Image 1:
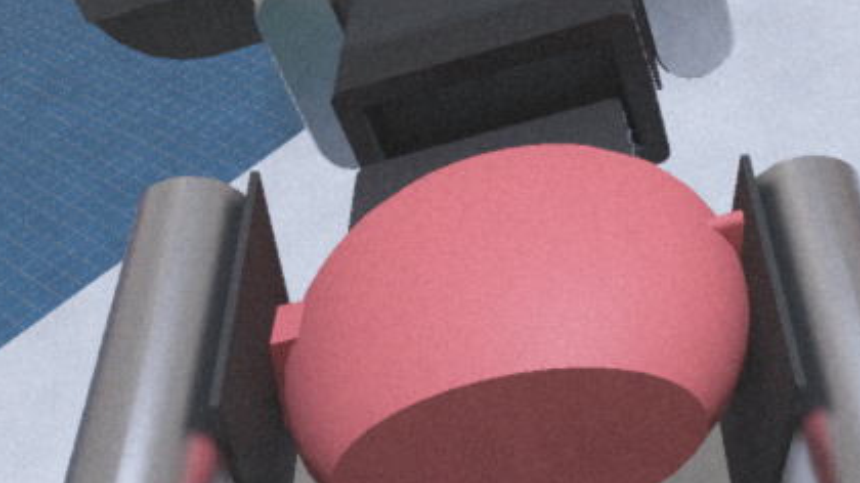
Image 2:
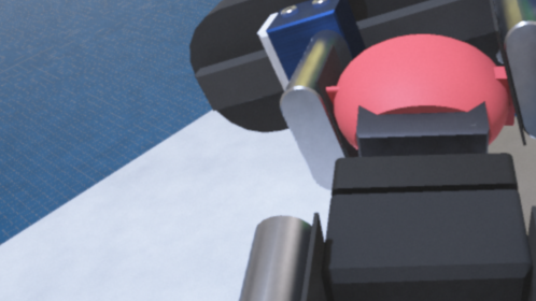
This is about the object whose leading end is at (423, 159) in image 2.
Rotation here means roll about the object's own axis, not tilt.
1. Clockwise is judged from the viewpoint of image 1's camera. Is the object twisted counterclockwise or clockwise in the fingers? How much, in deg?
16° counterclockwise
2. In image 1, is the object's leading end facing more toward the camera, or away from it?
away
